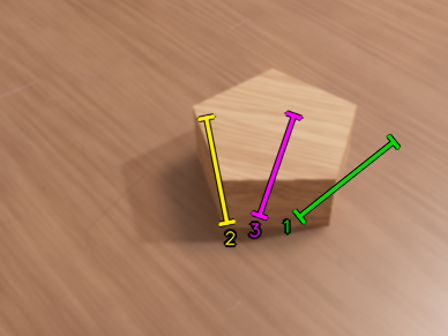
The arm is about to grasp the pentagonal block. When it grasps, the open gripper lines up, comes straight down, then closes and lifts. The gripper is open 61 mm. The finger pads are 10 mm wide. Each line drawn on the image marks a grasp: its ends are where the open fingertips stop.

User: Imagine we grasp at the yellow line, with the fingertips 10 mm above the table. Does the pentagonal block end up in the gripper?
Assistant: Yes.
